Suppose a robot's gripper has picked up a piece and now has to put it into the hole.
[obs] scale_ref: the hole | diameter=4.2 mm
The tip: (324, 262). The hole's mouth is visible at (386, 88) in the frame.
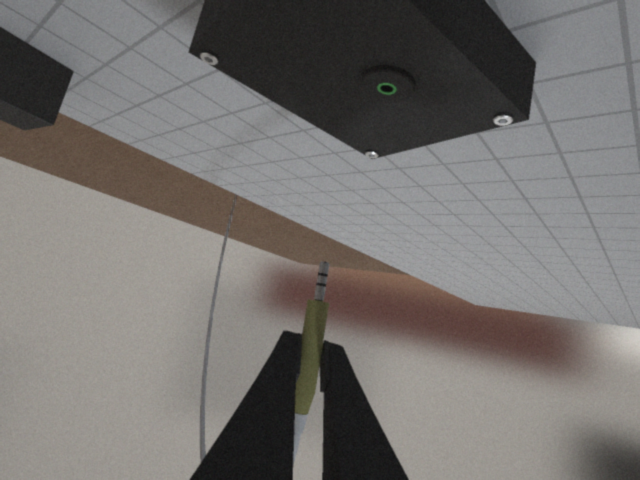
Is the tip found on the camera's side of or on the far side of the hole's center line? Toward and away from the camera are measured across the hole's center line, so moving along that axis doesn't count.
far side
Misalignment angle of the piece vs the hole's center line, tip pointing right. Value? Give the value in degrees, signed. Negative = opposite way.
-3
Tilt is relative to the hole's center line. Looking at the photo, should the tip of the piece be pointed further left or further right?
It should be pointed further right.
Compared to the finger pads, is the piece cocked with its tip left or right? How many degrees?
6° left
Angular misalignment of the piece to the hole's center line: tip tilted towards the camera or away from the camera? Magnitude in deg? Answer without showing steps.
1° towards
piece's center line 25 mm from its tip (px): (313, 333)
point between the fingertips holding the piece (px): (311, 342)
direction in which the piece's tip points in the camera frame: [0.16, -0.97, 0.18]
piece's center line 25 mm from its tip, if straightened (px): (309, 332)
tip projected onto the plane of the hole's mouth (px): (354, 127)
